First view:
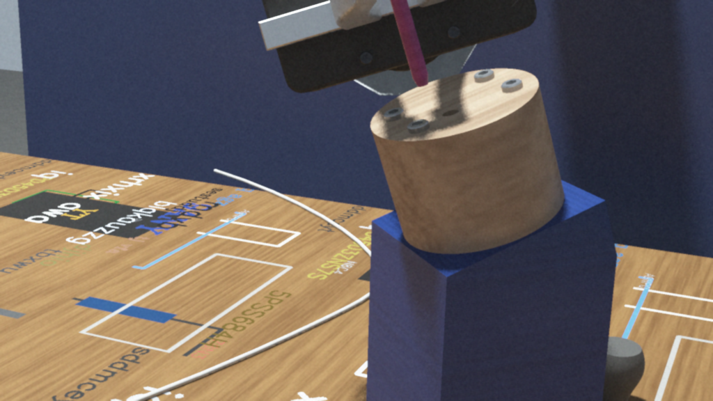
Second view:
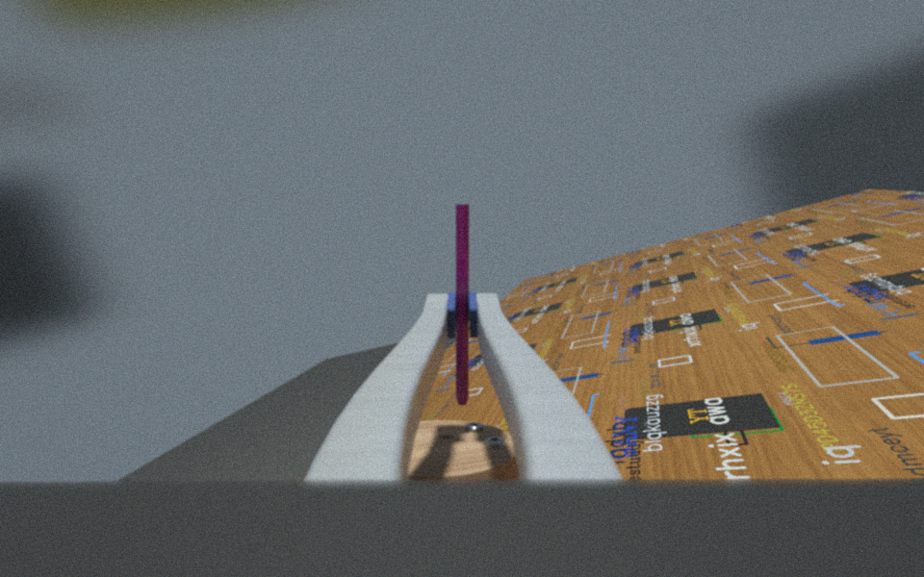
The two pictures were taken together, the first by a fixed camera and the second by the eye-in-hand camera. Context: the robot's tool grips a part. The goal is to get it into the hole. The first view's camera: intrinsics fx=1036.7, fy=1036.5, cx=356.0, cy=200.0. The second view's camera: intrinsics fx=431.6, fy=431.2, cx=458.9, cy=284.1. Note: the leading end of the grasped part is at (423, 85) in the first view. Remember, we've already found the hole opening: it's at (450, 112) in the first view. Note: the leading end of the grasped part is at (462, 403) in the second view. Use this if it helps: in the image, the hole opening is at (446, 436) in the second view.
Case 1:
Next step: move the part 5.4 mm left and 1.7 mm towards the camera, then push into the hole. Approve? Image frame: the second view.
No. Tilt the part's back end 7° away from the camera, pivoting on its tip. Then make that move, and guide it straight in.
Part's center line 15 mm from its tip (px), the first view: (408, 33)
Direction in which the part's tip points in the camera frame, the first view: [0.29, 0.92, 0.28]
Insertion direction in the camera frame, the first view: [0.28, 0.88, 0.39]
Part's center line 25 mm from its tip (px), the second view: (462, 332)
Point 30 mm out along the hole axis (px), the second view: (446, 348)
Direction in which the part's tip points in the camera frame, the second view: [0.00, 0.99, 0.11]
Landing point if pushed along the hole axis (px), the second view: (462, 434)
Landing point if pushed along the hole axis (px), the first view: (432, 119)
